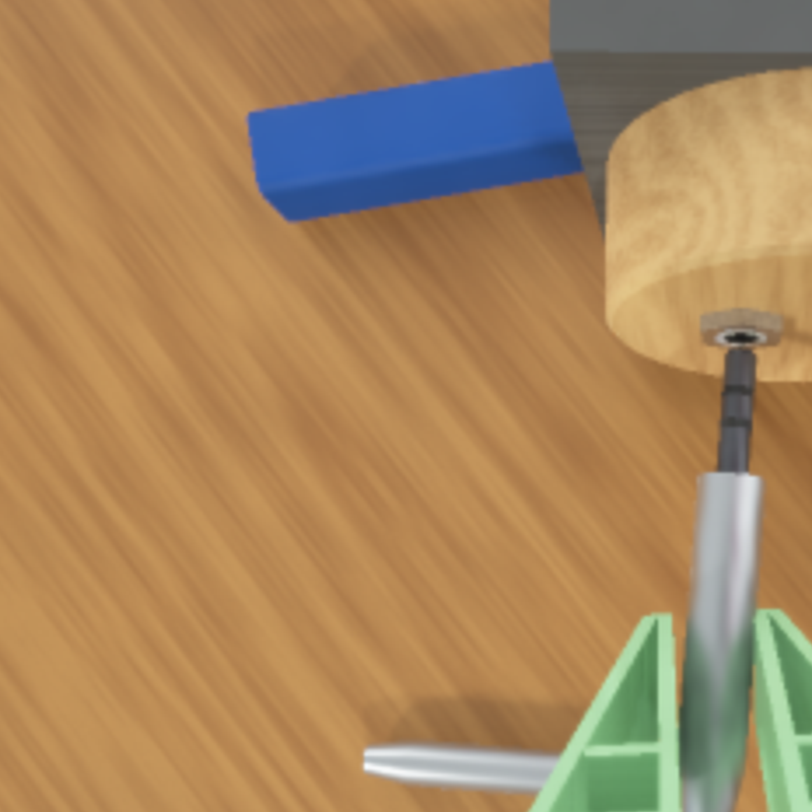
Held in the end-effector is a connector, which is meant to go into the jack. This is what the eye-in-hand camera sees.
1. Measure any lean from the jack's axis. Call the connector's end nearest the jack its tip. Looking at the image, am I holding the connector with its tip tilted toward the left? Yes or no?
No
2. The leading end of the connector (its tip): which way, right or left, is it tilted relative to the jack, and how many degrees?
Right, 4°
